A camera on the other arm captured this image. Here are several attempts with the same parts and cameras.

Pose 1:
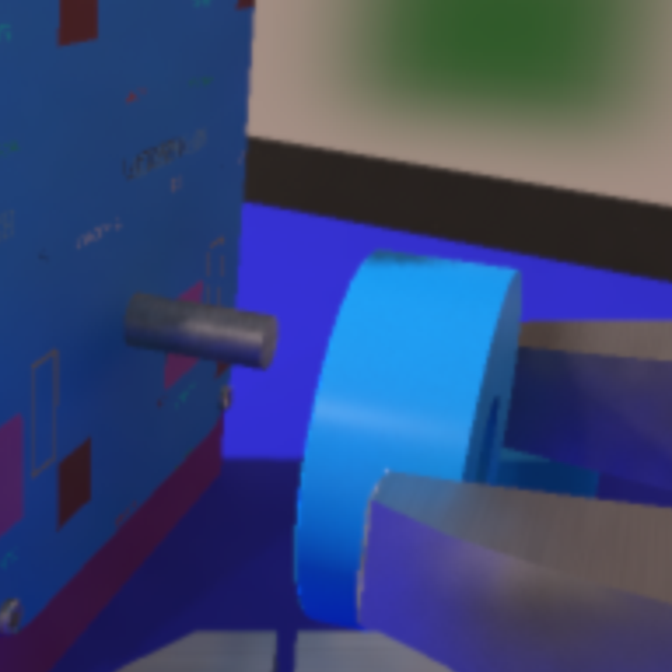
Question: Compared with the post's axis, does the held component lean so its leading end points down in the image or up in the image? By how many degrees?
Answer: 0°
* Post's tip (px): (269, 343)
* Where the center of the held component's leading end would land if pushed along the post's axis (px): (197, 406)
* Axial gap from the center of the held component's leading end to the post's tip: 20.8 mm

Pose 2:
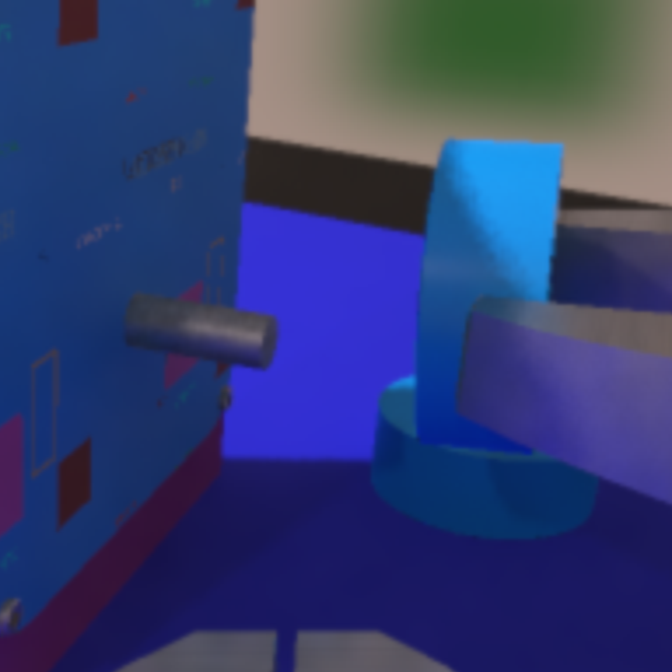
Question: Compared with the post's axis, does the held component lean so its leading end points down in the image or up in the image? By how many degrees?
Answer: 5° down
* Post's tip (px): (269, 343)
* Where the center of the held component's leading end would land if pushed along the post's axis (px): (299, 272)
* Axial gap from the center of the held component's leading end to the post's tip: 22.4 mm

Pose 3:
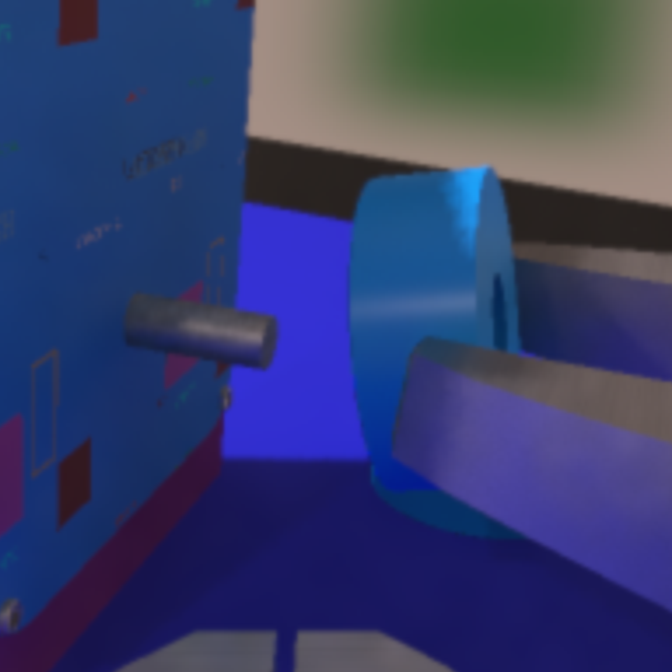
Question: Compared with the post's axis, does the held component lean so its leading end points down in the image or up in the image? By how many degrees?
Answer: 13° down
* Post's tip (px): (269, 343)
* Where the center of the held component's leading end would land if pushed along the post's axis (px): (279, 318)
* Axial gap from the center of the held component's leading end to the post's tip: 17.2 mm
